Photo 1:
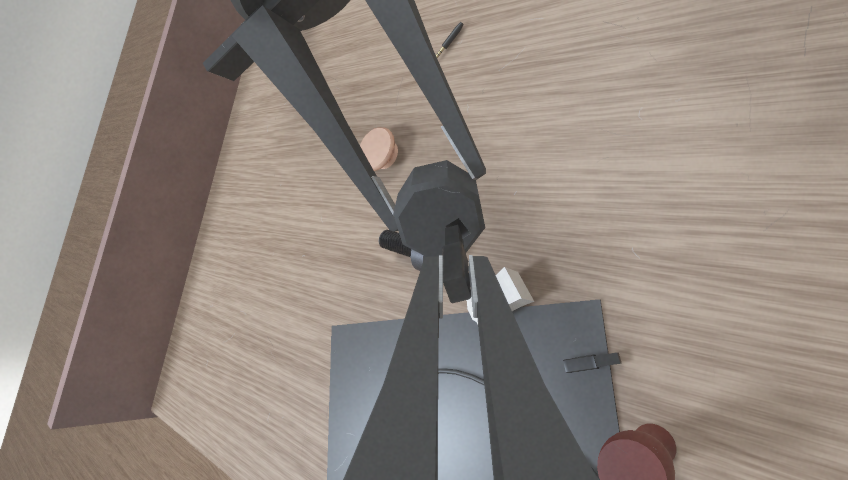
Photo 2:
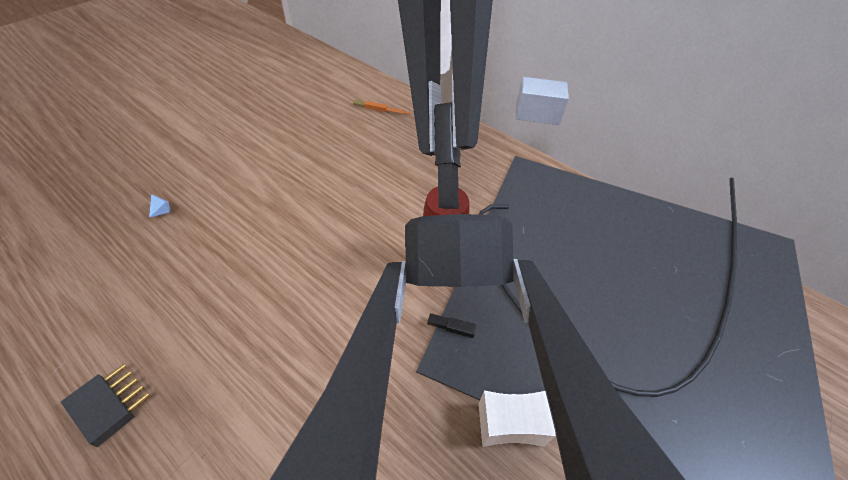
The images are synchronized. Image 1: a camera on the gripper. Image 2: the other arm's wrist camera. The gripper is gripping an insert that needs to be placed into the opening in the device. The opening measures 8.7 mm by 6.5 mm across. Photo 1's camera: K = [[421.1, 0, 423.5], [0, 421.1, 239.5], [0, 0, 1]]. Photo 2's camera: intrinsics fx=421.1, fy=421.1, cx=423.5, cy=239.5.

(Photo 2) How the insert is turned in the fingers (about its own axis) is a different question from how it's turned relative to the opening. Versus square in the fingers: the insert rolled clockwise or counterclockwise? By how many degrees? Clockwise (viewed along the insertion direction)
Counterclockwise, 16.1°
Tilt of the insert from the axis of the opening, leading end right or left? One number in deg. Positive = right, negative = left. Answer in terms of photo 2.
0.0
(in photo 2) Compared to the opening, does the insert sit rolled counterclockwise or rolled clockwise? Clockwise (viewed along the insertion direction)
Clockwise
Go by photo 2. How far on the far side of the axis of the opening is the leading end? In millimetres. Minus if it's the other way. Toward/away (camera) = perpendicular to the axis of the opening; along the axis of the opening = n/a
-1.3
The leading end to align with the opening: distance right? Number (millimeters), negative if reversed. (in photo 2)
-1.2
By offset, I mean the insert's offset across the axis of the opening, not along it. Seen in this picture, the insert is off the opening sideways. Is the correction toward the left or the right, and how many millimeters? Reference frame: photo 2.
Toward the left, 1.2 mm
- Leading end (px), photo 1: (454, 234)
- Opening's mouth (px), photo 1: (458, 229)
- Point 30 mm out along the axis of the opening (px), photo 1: (461, 270)
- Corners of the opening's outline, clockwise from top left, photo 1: (445, 226), (458, 218), (470, 233), (457, 241)
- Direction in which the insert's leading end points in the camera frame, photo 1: [0.04, -0.49, 0.87]
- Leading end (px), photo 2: (448, 208)
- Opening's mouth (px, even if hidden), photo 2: (445, 219)
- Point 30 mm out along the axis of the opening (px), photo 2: (444, 141)
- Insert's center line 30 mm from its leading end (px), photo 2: (447, 129)
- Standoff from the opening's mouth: 4.2 mm
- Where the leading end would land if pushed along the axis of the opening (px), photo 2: (449, 219)
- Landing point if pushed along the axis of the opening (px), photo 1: (453, 229)
